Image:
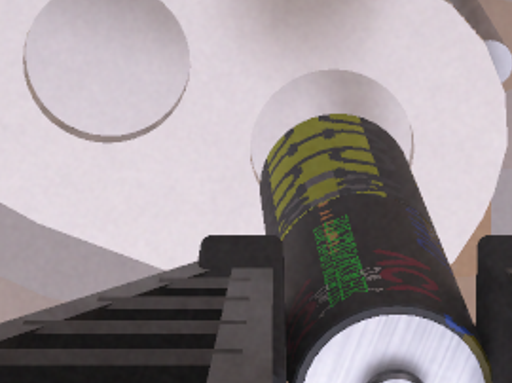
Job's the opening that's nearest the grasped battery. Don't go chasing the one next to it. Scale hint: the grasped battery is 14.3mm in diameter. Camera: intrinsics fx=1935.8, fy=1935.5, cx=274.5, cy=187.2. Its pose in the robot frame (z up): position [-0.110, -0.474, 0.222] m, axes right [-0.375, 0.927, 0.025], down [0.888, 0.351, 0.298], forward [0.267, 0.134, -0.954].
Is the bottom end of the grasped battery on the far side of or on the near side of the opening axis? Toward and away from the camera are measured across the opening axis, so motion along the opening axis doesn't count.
Near side
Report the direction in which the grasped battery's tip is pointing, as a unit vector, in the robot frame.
[0.01, -0.02, -1.00]
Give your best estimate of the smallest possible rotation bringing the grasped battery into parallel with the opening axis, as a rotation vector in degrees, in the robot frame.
[1, 0, 0]
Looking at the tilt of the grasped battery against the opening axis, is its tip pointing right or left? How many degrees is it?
Left, 1 deg
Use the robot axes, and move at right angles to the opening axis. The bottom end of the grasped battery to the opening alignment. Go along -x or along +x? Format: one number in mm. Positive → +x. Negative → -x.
1.1
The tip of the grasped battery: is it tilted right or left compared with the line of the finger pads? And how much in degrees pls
Left, 3 deg
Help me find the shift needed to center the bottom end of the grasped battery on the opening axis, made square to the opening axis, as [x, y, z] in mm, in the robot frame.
[1.1, 1.1, 0.0]
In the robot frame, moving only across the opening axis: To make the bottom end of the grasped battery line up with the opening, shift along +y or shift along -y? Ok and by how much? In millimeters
+y, 1.1 mm
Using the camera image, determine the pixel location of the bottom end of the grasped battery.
[335, 185]
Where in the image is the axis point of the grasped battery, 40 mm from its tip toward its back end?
[379, 346]
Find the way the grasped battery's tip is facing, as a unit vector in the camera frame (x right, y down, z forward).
[-0.05, -0.30, 0.95]
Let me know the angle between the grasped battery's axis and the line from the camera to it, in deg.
18 deg
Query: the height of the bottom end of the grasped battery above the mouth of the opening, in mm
17.4 mm
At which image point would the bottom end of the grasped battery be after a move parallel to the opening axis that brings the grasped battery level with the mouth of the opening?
[326, 135]
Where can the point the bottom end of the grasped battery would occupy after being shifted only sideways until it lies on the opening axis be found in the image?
[342, 200]
